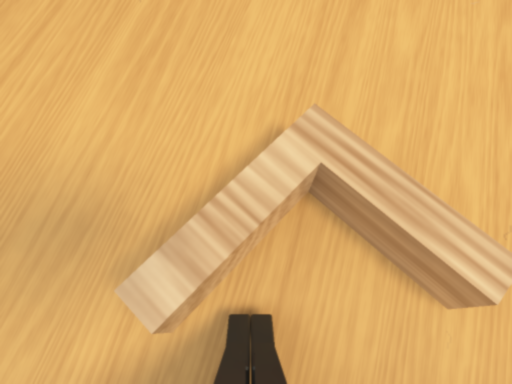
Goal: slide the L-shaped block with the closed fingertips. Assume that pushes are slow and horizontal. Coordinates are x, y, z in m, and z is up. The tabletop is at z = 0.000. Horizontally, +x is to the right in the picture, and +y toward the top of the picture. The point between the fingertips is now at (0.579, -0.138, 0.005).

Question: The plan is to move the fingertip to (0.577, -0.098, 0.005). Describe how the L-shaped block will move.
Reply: It slides, and turns clockwise by about 20° (seen from above).

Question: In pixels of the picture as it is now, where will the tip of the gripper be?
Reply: (247, 213)

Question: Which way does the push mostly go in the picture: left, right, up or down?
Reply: up

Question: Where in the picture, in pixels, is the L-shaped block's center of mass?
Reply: (310, 218)
